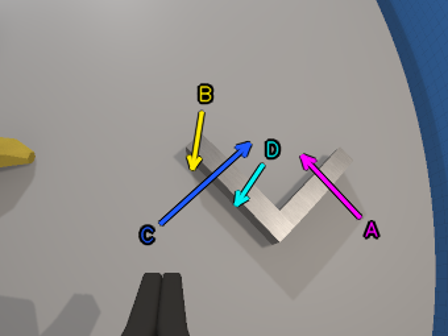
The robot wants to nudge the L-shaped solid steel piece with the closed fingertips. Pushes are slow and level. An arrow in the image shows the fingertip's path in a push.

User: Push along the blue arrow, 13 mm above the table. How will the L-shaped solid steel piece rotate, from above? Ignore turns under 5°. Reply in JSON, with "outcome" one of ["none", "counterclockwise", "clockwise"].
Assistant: {"outcome": "clockwise"}
